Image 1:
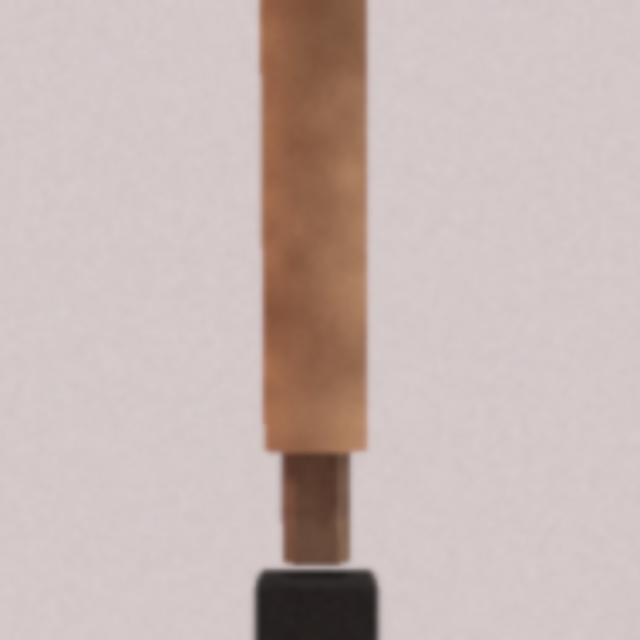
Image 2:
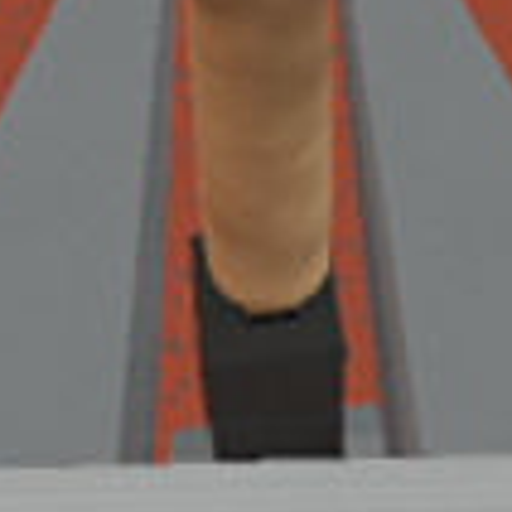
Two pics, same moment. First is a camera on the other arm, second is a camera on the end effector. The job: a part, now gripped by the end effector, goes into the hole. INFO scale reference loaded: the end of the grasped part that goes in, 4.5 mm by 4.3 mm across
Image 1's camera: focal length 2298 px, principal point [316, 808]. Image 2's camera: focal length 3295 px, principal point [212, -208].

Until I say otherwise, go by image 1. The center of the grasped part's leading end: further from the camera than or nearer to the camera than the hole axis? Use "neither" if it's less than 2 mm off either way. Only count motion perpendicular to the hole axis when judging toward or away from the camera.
neither
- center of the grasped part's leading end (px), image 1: [316, 563]
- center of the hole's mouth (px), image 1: [316, 574]
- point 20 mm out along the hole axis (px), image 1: [316, 264]
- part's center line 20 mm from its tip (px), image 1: [314, 252]
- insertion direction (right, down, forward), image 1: [0.00, 0.98, 0.21]
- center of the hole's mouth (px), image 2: [267, 289]
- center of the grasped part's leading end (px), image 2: [266, 282]
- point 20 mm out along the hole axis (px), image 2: [264, 136]
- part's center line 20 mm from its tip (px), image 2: [261, 127]
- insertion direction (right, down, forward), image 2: [0.02, 0.53, 0.85]
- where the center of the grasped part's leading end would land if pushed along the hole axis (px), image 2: [266, 288]
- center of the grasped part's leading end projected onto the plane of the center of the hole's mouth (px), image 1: [316, 574]
